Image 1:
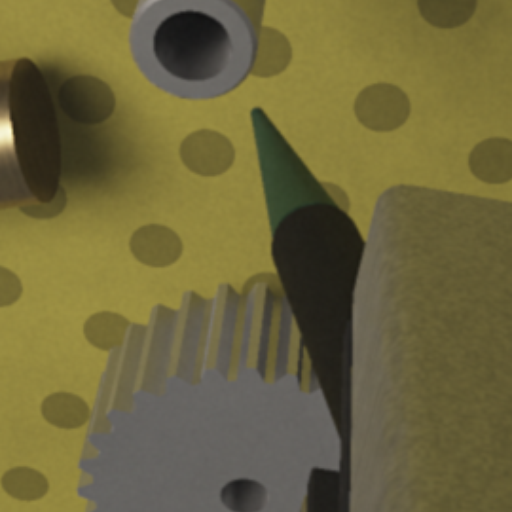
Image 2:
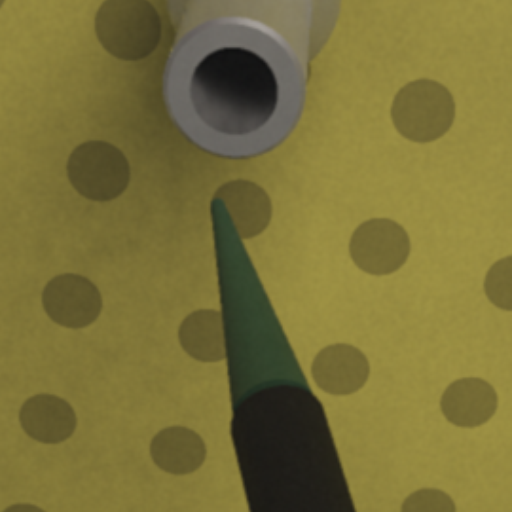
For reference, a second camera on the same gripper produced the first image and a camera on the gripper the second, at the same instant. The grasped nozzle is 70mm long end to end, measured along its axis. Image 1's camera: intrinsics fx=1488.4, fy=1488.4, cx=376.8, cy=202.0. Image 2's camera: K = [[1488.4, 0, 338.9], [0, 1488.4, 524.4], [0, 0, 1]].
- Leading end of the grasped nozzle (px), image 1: (256, 113)
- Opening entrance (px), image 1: (192, 46)
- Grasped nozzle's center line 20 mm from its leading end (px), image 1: (301, 212)
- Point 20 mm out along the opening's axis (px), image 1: (161, 173)
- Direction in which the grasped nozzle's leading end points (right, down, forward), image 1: [-0.23, -0.40, 0.89]
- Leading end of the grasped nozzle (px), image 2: (217, 204)
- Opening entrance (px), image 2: (234, 91)
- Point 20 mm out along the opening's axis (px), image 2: (216, 184)
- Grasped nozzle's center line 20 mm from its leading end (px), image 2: (263, 370)
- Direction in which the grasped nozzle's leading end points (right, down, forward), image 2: [-0.21, -0.69, 0.70]
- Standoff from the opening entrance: 7 mm
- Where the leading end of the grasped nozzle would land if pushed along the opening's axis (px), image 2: (223, 171)
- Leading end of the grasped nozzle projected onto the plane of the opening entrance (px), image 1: (263, 71)
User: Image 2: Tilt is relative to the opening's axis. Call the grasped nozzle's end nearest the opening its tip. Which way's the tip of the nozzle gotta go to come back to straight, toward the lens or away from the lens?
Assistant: Away
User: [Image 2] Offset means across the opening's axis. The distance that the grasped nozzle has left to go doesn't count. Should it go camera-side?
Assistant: Yes.
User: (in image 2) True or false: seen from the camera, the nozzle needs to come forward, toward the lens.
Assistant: True
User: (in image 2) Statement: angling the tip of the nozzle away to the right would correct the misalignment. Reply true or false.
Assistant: true
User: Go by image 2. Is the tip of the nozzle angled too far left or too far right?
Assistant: Too far left
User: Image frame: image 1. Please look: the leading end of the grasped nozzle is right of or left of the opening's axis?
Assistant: Right
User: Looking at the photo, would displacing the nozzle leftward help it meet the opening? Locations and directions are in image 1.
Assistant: Yes
